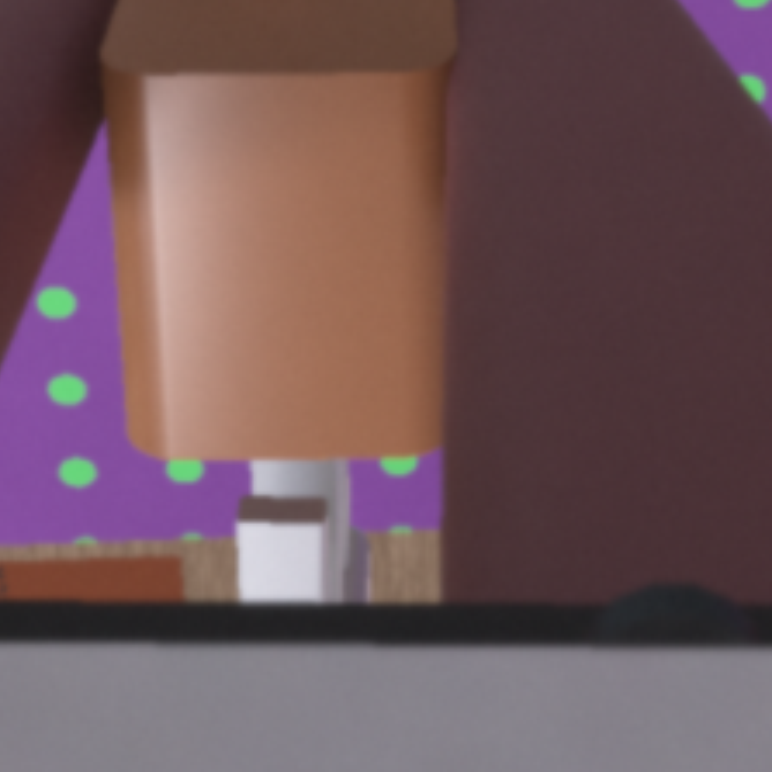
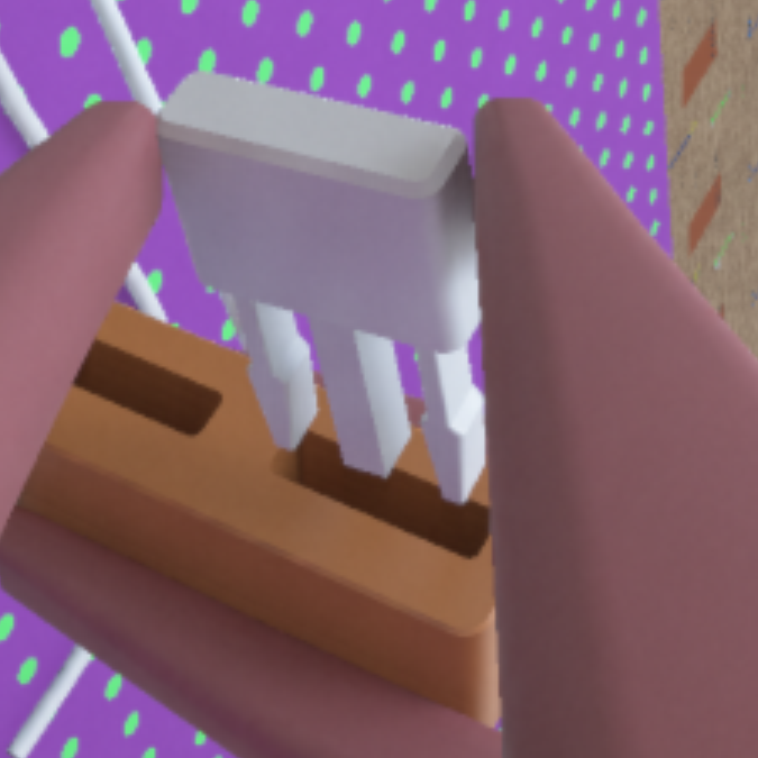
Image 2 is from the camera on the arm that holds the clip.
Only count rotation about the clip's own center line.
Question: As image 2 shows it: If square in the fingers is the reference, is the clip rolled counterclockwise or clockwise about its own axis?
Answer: Clockwise
